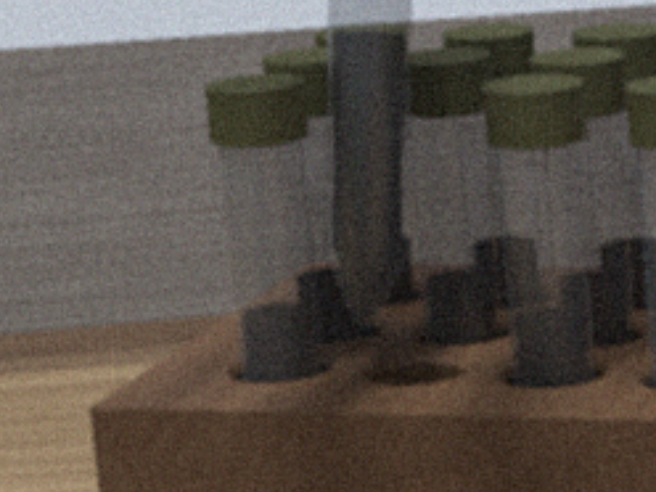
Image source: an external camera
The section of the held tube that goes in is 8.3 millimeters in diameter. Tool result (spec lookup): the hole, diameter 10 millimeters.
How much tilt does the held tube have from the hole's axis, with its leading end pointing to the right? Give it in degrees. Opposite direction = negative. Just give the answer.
-6

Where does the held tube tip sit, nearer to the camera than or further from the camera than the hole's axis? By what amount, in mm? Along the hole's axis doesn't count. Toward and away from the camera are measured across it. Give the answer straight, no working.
2.0 mm further

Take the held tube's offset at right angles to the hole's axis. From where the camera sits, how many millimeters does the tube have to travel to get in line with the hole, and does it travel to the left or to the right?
4.7 mm, to the right

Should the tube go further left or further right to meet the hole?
right

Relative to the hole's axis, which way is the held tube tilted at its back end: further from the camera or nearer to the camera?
further

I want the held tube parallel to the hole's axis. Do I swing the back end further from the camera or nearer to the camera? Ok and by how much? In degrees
7° nearer

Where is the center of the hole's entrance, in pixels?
(416, 370)

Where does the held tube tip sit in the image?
(365, 323)

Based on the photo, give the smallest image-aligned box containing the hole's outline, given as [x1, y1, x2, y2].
[367, 357, 465, 384]

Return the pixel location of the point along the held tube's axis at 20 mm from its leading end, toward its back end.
(368, 130)

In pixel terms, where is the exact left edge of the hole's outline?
(367, 374)

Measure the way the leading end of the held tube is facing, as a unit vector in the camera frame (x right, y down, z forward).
[-0.04, 0.99, 0.13]

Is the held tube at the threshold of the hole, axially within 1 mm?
no

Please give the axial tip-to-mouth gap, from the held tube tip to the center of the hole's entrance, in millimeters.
4.9

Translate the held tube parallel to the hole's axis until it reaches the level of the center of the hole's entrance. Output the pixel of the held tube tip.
(369, 369)

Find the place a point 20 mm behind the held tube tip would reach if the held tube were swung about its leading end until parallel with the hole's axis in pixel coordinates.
(349, 134)
